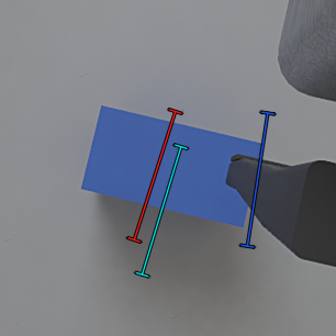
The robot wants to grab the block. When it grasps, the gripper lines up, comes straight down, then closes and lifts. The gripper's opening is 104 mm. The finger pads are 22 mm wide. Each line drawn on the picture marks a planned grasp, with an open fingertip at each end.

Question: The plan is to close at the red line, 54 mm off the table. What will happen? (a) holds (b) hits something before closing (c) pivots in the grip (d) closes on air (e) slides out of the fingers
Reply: a
